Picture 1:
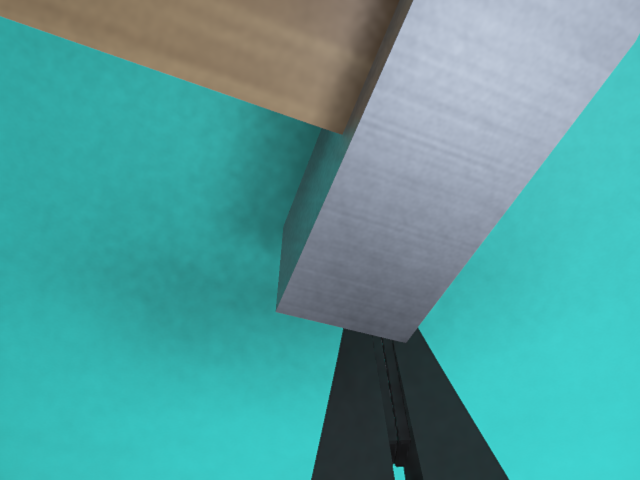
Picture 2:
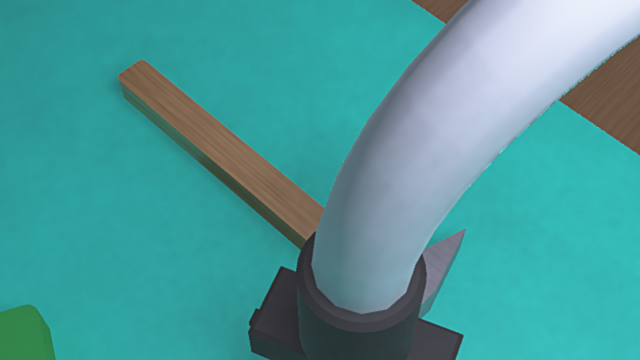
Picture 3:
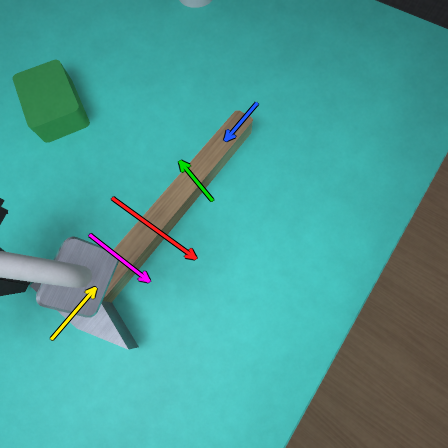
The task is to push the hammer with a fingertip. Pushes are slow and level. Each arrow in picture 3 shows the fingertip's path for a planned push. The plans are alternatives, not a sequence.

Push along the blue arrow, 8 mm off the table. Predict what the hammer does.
It slides along with almost no turn.

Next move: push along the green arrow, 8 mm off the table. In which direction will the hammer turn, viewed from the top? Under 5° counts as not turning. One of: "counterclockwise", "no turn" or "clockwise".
counterclockwise
